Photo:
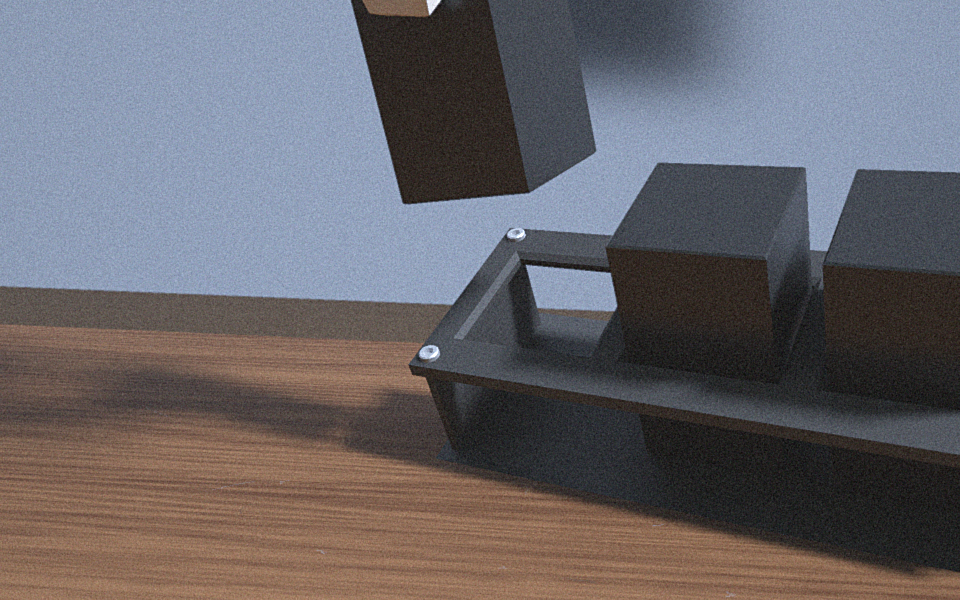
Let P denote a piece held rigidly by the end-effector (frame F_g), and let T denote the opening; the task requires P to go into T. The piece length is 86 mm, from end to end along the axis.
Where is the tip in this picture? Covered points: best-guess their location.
(501, 178)
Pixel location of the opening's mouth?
(550, 299)
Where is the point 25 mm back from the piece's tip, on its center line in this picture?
(483, 99)
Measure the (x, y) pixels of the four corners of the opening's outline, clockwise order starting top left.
(518, 254), (636, 265), (586, 352), (461, 335)
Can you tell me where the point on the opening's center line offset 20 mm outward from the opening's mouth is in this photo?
(538, 252)
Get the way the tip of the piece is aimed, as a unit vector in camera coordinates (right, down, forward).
[0.22, 0.93, 0.30]
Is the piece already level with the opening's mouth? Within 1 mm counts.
no
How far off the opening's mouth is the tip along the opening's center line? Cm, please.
5.0 cm
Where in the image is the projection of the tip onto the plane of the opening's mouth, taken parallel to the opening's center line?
(535, 304)
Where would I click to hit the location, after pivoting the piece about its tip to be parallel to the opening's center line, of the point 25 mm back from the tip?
(482, 106)
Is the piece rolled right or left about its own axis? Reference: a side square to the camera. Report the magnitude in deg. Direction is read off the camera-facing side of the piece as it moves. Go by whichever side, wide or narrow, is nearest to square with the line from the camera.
33 degrees left
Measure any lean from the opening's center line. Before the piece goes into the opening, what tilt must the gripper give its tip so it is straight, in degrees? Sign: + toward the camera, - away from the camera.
-18°
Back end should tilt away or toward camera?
toward
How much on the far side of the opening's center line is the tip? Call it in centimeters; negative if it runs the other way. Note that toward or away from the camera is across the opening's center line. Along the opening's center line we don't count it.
0.0
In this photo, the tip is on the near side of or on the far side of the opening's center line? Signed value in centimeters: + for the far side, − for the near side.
0.0
